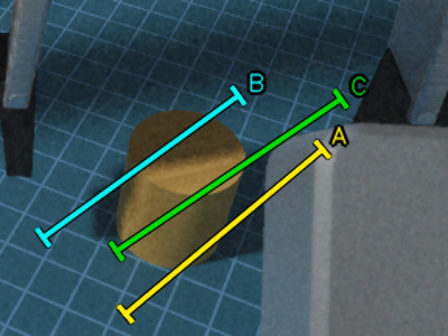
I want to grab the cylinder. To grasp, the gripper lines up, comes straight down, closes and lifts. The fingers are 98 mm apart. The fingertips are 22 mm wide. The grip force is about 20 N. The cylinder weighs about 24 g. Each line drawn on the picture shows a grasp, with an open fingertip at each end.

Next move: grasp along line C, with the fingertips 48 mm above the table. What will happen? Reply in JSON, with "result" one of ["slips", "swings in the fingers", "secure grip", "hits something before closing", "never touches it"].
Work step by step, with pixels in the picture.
Open fingertips: (116, 250) and (340, 98)
Way in: clear.
Between the pads: nothing. They close 9 mm short of it.
Answer: {"result": "never touches it"}
